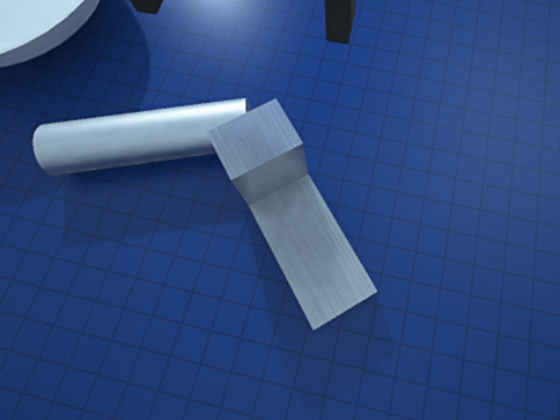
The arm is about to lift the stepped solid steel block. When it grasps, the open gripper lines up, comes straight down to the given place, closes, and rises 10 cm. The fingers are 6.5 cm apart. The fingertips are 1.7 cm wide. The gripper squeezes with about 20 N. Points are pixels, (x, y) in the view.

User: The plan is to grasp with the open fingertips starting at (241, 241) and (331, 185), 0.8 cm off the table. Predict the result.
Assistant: It's held firmly, and lifts cleanly.
